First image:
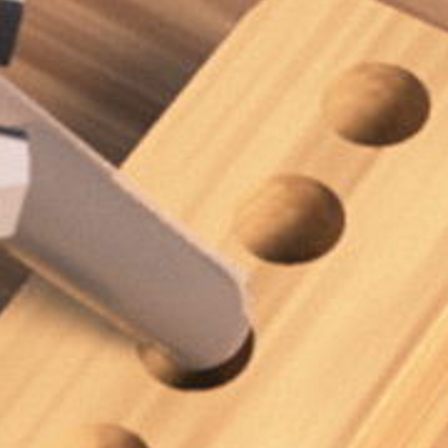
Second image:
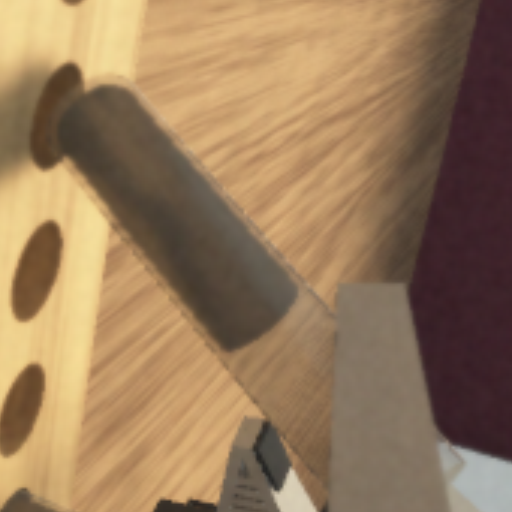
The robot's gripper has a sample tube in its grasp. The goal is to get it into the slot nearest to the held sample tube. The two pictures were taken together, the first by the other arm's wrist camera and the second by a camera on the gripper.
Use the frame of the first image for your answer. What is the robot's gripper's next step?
Tilt the sample tube's rear end 31 deg right and 8 deg away from the camera, pivoting on its tip. Shift the sample tube 2 mm left. Then guide it straight in.
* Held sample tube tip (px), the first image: (210, 320)
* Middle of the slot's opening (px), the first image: (195, 342)
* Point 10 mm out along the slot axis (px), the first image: (191, 281)
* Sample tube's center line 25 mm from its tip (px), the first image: (63, 210)
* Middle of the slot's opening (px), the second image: (58, 116)
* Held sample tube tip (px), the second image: (87, 110)
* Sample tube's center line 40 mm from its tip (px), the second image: (310, 377)
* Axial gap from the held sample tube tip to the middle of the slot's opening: 3 mm
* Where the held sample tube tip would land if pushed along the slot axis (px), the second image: (64, 103)
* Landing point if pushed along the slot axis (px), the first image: (211, 337)

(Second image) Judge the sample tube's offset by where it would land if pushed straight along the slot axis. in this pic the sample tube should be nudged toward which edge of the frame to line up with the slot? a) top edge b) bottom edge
b
